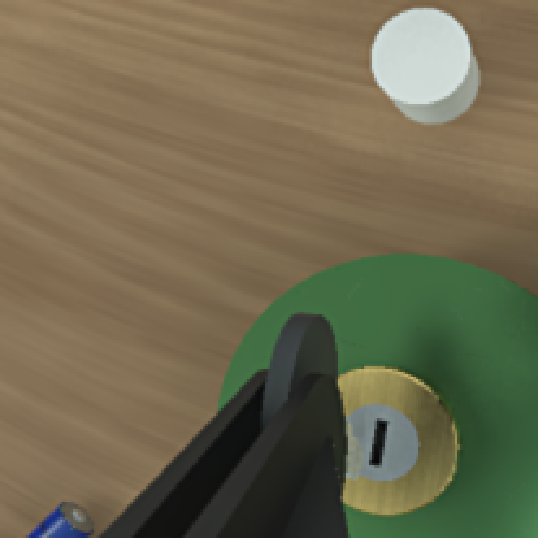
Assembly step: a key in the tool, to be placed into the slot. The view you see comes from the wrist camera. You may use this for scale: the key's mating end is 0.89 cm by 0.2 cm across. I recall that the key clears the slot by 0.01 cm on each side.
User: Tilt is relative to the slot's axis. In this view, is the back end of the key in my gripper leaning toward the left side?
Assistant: No
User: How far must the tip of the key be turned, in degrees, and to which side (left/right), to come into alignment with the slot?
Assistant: 3 degrees, right
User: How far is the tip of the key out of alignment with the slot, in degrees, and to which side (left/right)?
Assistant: 3 degrees, left
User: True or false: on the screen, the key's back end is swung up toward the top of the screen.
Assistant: True
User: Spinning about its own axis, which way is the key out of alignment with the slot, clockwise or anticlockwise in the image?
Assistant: It's out anticlockwise.
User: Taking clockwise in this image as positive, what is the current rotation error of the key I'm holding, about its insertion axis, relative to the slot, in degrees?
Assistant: -7°
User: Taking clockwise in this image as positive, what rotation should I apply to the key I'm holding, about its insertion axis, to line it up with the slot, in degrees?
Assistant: +7°
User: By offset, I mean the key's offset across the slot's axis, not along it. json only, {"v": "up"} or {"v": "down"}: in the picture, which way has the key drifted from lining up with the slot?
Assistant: {"v": "down"}
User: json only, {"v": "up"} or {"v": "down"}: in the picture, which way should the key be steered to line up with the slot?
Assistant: {"v": "up"}
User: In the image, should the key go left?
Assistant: No
